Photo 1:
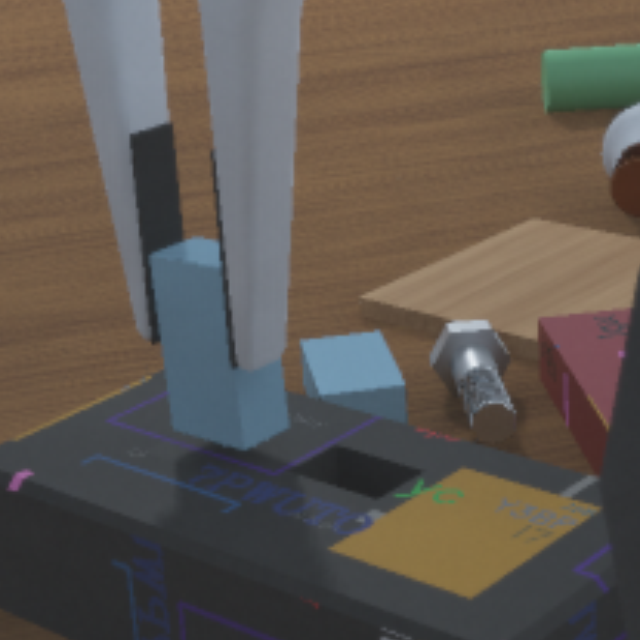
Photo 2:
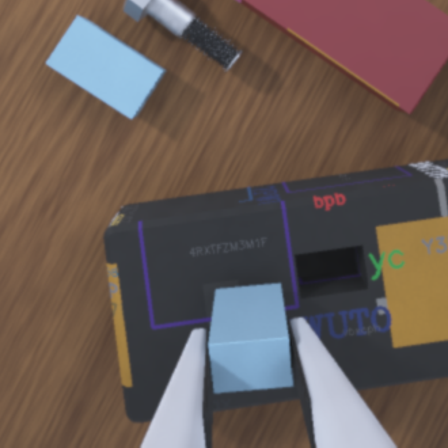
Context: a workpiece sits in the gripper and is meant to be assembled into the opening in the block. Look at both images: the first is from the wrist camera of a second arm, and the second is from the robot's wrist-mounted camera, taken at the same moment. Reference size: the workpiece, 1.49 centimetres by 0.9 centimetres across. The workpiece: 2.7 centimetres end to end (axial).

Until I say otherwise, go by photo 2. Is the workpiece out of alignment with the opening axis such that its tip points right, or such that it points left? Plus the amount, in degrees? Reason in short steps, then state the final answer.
Tip at (250, 305)
20 mm back along its center line: (250, 347)
If it were straight, that would be at (254, 347)
The difference has a component of 4.4 px left
At about 5.12 px/mm, that's 4.4 / 5.12 = 0.9 mm
Its tail end leans asin(0.9 / 20) = 3° that way, so its tip points right
Answer: 3° right
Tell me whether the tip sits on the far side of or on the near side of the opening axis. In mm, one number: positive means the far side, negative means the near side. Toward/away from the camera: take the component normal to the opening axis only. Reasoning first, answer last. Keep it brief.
Photo 2: tip at (250, 305), opening at (331, 271)
Photo 1: tip at (230, 429), opening at (356, 471)
Let g be the gap along the axis, d the offset away from photo 2's camera, and s the offset to the right in photo 2
s ≈ -20.5 mm
In photo 2 it looks -2.0 mm out along the axis: 0.36 g + 0.92 d + 0.17 s = -2.0
In photo 1 it looks 7.1 mm out along the axis: 0.91 g - 0.36 d - 0.23 s = 7.1
Solving: g = 2.8 mm, d = 0.5 mm
Answer: 0.5
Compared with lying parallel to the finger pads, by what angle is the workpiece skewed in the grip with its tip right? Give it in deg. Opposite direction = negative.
2
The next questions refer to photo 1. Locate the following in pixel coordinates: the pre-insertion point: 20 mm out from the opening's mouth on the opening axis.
(346, 335)
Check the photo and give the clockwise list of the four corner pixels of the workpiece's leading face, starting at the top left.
(173, 430), (217, 409), (289, 429), (244, 451)
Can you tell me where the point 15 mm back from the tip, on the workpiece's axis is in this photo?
(218, 331)
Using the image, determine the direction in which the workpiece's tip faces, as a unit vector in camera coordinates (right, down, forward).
[0.10, 0.96, 0.26]
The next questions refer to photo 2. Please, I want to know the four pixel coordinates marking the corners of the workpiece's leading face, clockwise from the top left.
(215, 288), (280, 282), (284, 322), (219, 328)
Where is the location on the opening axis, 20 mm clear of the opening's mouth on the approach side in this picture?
(350, 306)
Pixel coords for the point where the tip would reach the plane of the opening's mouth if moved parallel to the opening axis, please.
(249, 300)
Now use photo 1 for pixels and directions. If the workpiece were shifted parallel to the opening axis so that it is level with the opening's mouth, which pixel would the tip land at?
(232, 448)
